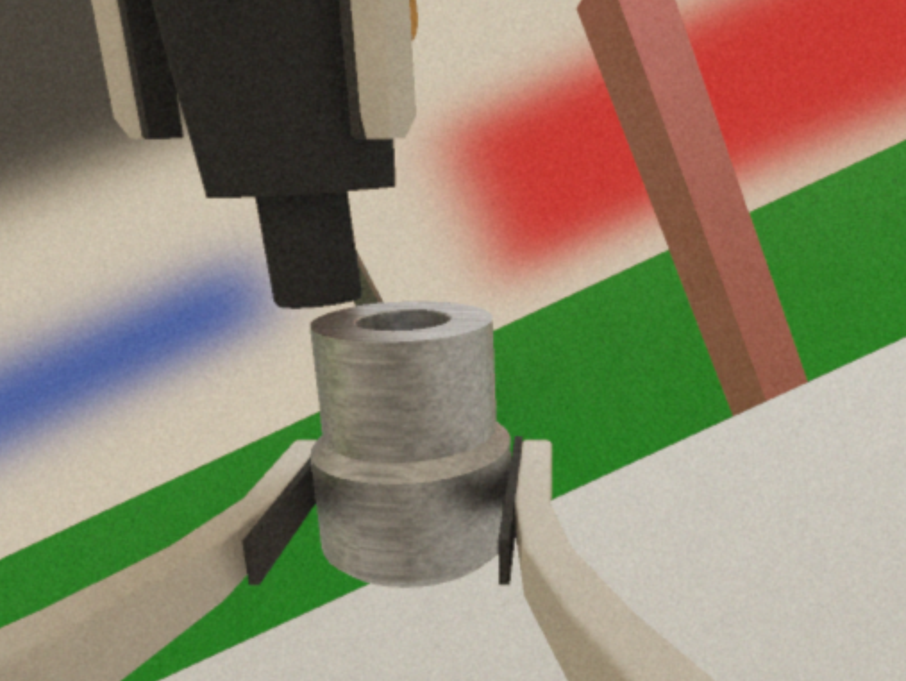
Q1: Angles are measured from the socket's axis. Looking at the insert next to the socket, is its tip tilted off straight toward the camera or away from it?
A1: Its tip is tilted off toward the camera.
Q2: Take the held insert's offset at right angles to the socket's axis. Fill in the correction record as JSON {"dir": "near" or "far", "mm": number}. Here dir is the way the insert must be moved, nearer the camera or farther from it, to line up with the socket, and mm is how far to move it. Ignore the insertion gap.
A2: {"dir": "near", "mm": 6}
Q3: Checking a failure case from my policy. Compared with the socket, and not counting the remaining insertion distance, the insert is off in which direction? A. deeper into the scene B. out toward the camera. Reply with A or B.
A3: A
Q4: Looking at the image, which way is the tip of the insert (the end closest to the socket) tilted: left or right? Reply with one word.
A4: right
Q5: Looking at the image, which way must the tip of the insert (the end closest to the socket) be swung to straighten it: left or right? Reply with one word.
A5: left
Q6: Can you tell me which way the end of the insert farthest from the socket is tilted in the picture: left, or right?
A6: Left
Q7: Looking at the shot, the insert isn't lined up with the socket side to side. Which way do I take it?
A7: Right
